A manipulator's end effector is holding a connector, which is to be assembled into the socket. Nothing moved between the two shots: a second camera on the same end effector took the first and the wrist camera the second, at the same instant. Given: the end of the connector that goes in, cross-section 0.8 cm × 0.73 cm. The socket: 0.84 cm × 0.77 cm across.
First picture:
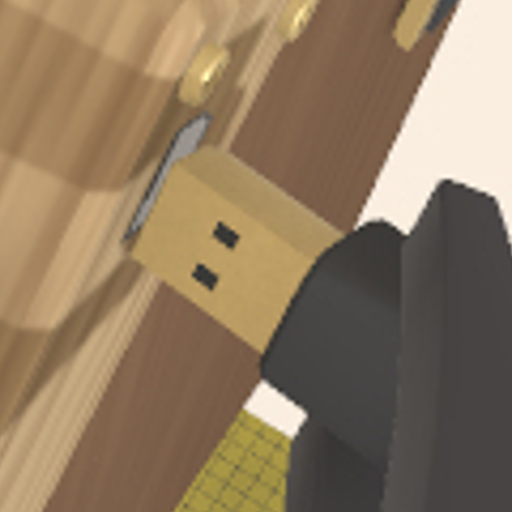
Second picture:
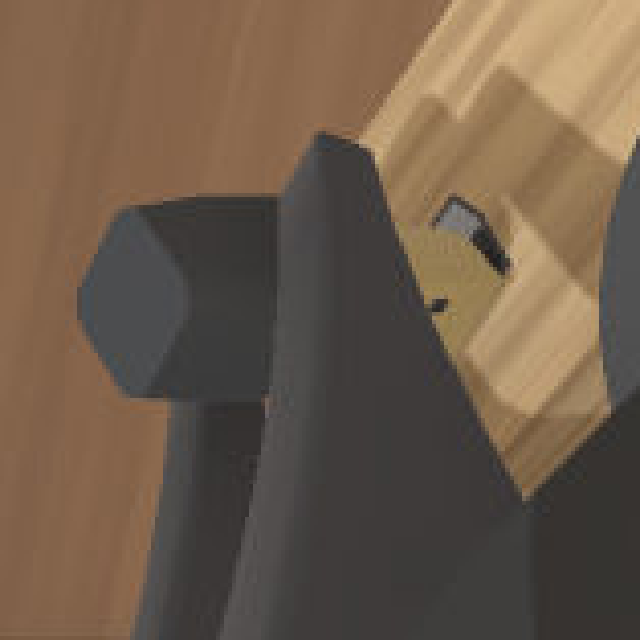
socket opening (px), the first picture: [171, 170]
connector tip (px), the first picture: [178, 192]
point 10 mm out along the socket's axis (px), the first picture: [294, 244]
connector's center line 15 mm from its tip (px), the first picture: [353, 319]
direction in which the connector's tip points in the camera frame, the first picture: [-0.79, -0.56, 0.24]
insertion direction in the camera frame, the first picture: [-0.85, -0.51, 0.10]
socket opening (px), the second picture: [454, 265]
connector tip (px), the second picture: [451, 287]
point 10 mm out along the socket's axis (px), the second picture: [349, 252]
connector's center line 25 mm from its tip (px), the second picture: [190, 299]
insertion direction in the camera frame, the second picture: [0.83, 0.13, 0.54]
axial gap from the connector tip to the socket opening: 1.6 mm
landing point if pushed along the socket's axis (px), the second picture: [467, 289]
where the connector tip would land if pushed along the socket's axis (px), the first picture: [158, 180]

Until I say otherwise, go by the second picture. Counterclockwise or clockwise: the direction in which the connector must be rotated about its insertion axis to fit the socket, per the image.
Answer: clockwise

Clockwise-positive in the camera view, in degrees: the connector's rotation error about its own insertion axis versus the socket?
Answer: -5°

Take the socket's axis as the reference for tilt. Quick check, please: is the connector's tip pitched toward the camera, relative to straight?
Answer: No

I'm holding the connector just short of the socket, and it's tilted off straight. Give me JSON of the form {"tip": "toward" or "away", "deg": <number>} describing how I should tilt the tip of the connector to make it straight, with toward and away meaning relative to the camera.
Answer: {"tip": "toward", "deg": 7}

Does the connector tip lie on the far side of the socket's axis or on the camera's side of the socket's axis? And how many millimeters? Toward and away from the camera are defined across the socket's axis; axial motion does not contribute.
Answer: camera's side, 1.9 mm

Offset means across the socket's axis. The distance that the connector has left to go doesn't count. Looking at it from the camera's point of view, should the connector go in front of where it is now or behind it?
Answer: behind

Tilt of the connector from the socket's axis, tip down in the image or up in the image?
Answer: up
